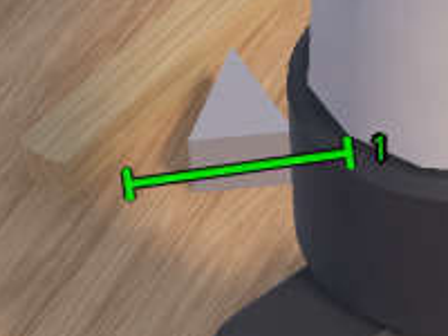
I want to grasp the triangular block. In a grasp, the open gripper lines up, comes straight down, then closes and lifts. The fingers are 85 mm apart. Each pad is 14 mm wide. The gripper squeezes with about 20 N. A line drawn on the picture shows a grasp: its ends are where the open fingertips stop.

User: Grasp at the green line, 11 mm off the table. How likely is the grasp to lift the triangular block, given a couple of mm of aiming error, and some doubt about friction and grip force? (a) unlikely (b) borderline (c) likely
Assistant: c
